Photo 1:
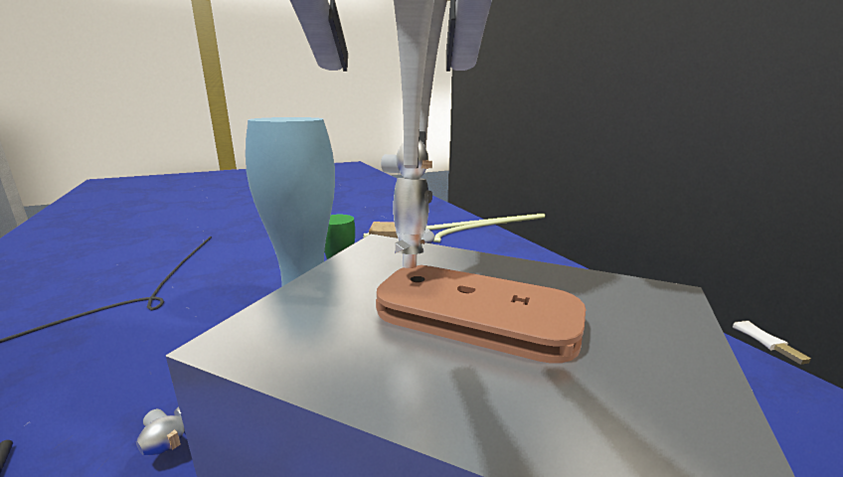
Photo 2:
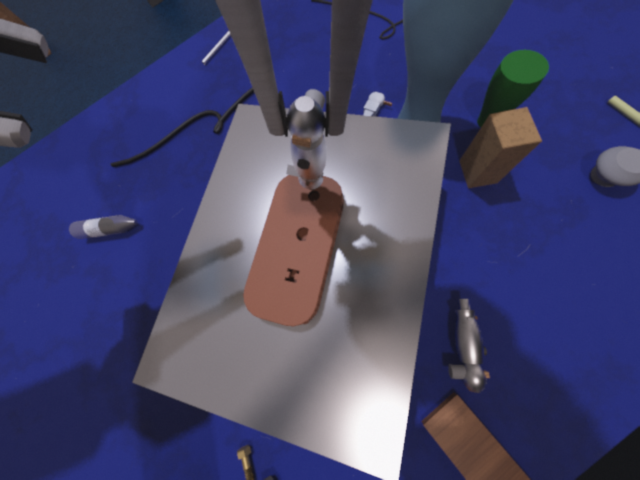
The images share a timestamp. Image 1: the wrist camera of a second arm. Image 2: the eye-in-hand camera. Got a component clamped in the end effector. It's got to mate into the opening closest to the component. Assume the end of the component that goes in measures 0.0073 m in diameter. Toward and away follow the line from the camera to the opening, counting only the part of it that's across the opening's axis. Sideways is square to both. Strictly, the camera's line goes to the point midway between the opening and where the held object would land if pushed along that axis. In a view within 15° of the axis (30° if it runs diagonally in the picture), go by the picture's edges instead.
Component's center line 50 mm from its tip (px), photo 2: [306, 126]
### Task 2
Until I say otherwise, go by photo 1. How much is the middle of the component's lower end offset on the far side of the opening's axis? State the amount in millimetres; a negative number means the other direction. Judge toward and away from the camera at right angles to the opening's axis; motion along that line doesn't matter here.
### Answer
0.6
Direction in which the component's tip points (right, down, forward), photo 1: [-0.03, 0.98, 0.20]
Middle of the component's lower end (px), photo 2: [311, 184]
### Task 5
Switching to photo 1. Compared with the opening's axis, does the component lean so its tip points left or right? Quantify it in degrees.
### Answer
Left, 2 degrees
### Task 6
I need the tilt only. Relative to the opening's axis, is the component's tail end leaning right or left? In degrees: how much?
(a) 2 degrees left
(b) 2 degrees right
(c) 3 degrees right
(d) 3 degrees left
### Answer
b
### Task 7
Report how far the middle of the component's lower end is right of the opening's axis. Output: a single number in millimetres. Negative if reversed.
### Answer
-4.0
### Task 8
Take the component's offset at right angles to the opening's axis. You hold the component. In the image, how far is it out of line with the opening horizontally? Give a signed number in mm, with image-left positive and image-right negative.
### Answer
+4.0 mm
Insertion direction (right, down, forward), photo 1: [-0.01, 0.94, 0.34]
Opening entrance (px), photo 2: [313, 195]
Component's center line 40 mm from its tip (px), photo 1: [411, 186]
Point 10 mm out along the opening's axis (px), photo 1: [417, 261]
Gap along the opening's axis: 6.9 mm
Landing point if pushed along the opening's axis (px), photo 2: [313, 190]
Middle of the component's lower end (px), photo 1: [409, 266]
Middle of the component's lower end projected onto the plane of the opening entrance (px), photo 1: [409, 278]
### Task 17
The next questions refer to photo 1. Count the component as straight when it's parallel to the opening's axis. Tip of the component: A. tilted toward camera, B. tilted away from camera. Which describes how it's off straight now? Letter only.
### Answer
A
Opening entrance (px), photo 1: [417, 279]
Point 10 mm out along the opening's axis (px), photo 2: [310, 188]
